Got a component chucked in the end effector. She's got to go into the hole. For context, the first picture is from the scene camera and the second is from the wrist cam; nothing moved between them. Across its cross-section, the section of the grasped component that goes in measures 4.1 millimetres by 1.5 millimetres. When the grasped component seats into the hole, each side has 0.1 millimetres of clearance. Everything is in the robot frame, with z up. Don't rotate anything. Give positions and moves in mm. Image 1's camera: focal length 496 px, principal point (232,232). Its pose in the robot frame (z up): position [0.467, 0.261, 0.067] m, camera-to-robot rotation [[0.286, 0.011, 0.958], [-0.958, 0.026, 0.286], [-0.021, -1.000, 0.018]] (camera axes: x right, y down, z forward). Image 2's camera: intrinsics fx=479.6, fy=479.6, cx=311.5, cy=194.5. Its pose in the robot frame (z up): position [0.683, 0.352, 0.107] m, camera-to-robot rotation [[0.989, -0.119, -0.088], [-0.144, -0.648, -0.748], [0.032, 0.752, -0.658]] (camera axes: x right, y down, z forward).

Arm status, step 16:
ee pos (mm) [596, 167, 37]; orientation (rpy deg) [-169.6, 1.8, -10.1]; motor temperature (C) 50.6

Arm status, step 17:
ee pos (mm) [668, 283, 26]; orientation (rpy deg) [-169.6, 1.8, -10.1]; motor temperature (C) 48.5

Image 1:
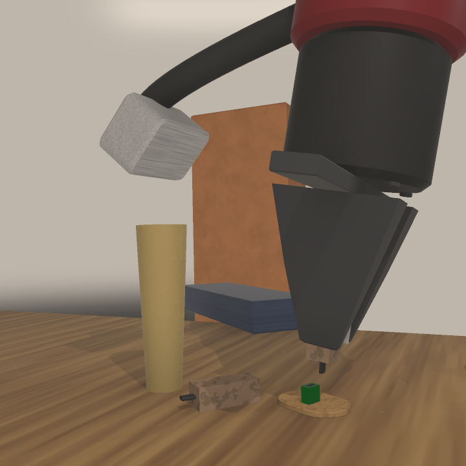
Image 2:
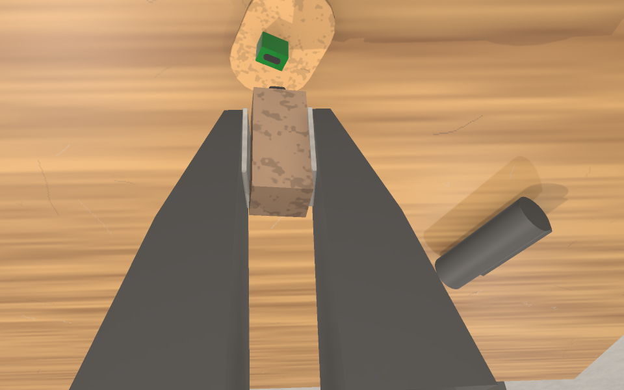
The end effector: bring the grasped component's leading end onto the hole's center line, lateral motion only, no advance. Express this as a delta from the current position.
[0, 5, 0]
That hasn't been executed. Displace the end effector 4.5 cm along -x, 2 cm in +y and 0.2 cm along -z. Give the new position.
[623, 303, 24]
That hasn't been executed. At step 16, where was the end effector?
[596, 167, 37]
